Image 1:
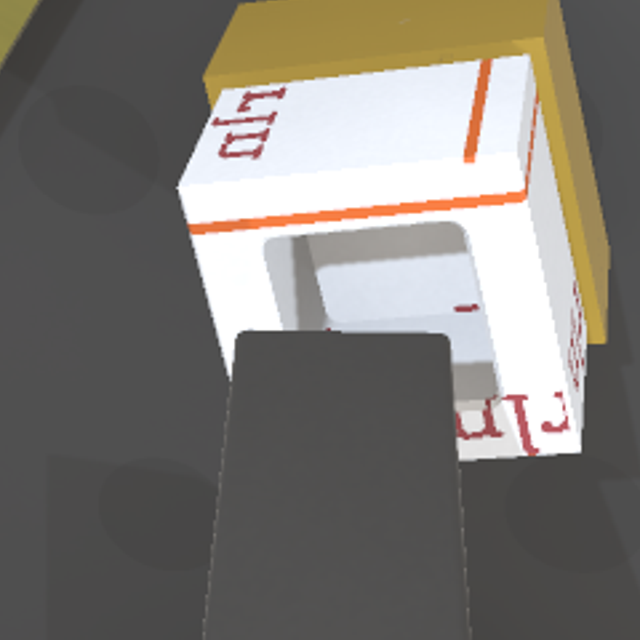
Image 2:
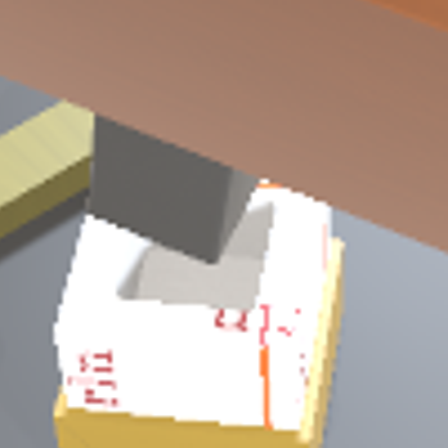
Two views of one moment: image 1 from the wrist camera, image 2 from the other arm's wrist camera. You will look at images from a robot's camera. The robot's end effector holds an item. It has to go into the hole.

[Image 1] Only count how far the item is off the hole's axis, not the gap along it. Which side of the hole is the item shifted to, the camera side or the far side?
The far side, 1 mm.
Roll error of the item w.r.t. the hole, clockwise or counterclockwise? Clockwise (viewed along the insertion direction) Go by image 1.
Clockwise
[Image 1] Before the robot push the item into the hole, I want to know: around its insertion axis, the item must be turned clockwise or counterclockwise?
Counterclockwise
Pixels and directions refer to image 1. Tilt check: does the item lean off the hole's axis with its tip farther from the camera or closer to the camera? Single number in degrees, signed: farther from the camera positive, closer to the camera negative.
0
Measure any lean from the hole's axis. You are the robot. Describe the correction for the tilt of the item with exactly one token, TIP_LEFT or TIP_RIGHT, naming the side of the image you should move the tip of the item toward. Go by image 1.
TIP_RIGHT
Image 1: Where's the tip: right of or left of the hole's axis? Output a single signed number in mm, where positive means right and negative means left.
-1
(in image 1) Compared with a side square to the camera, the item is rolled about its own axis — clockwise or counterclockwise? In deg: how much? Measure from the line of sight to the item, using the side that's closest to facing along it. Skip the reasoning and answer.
0°
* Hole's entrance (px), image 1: (379, 323)
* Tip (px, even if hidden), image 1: (341, 410)
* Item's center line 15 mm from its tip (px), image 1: (338, 566)
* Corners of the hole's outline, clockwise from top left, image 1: (257, 243), (459, 223), (500, 402), (302, 417)
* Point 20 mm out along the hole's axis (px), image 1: (337, 501)
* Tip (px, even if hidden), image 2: (178, 193)
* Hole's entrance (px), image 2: (196, 245)
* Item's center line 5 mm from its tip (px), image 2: (181, 168)
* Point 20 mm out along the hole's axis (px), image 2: (186, 136)
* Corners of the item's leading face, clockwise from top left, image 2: (147, 127), (258, 171), (210, 262), (95, 216)
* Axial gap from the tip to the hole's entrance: 10 mm
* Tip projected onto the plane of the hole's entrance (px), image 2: (183, 246)
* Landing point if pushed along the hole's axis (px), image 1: (361, 327)
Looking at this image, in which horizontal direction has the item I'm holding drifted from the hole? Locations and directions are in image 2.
To the left.
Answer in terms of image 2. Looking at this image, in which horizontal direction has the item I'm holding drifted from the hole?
To the left.
